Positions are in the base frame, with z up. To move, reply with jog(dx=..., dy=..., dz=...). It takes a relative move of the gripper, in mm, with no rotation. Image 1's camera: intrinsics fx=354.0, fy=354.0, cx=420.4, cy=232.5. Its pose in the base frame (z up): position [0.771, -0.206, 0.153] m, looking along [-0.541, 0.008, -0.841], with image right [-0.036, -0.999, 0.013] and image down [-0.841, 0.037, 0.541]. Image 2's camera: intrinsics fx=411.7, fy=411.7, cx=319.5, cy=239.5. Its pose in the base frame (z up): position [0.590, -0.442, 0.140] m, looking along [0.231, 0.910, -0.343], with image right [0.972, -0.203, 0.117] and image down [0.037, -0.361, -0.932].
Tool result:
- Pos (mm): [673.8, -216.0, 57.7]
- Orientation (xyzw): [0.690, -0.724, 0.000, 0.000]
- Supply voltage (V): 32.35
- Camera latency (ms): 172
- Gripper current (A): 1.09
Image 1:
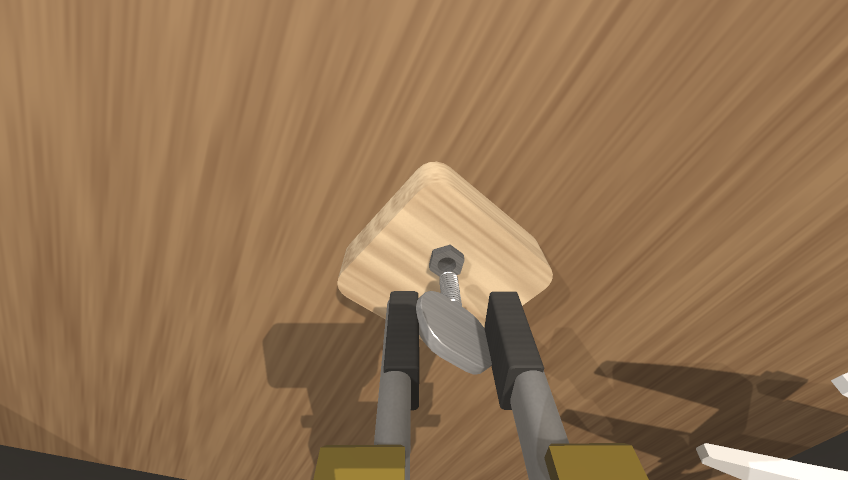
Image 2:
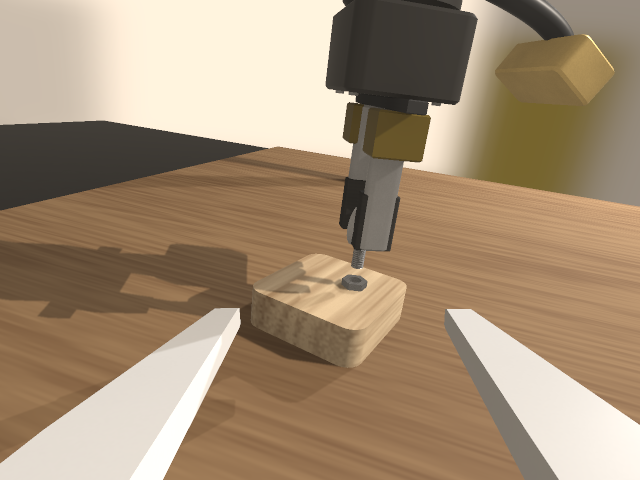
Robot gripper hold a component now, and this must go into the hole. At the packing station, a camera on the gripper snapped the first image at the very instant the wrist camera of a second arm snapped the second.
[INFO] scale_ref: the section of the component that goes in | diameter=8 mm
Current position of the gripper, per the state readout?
[673.8, -216.0, 57.7]

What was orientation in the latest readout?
[0.690, -0.724, 0.000, 0.000]

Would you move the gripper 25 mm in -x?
jog(dx=-25.0, dy=0.0, dz=0.0)
